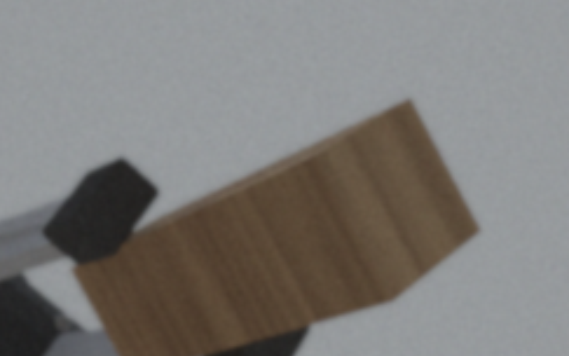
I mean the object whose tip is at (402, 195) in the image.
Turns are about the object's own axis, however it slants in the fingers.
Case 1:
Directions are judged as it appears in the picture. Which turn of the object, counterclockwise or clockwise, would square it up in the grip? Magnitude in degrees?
23 degrees counterclockwise
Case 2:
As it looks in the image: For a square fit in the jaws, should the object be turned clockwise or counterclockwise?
Counterclockwise
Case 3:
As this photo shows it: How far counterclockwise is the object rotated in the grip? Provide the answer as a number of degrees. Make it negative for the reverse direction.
-23
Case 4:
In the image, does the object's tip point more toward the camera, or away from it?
Toward
